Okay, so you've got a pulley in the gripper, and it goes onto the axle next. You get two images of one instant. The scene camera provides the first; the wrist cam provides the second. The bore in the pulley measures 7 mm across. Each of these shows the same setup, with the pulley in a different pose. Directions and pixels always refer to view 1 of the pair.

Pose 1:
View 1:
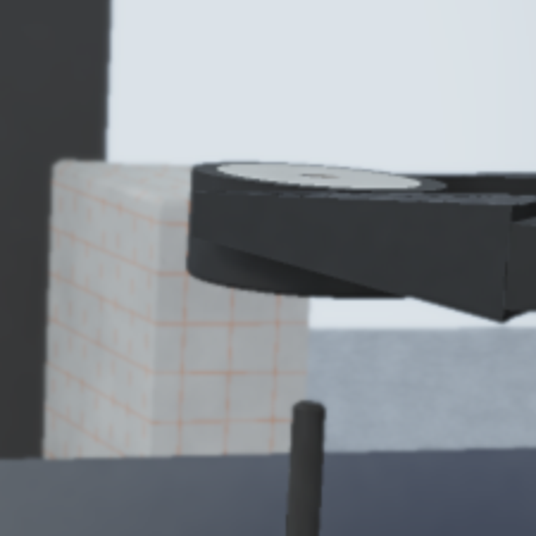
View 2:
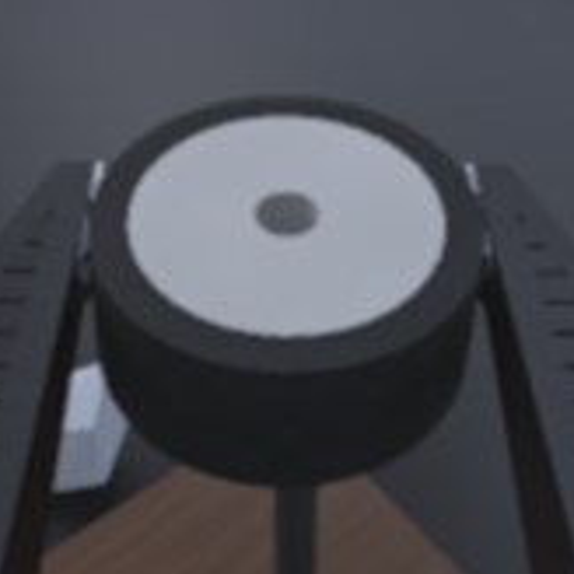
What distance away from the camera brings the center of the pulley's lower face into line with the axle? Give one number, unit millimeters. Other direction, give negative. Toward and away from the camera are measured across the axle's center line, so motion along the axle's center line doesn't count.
2
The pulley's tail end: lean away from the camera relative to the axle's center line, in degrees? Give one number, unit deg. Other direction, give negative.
0
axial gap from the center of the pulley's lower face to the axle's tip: 21 mm

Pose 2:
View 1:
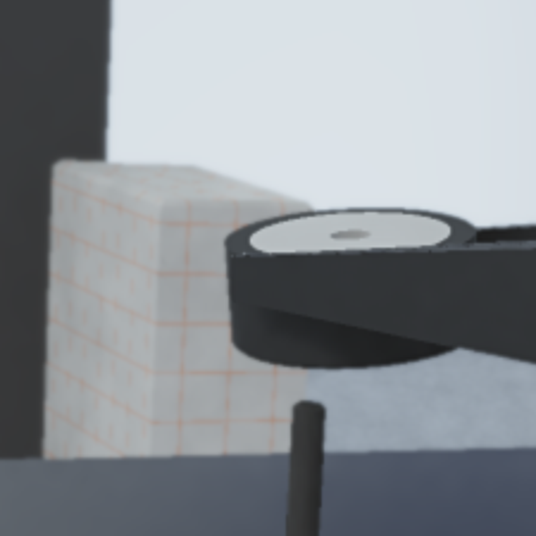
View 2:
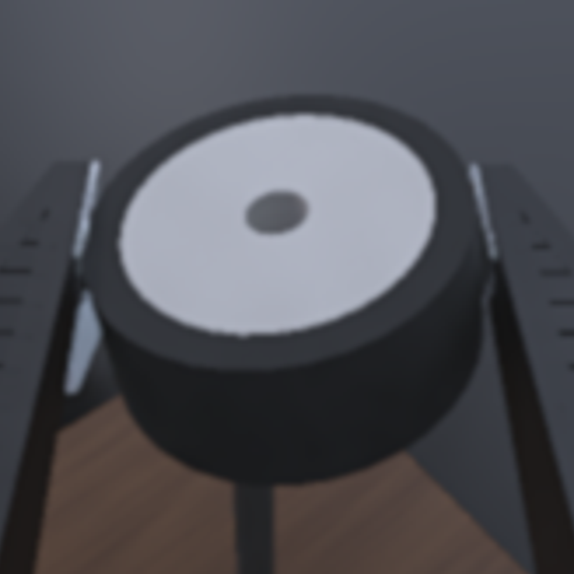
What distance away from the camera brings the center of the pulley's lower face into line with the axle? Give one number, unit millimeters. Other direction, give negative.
-4
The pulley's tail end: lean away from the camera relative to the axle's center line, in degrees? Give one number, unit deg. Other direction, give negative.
-6
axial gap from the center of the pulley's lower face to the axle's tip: 11 mm
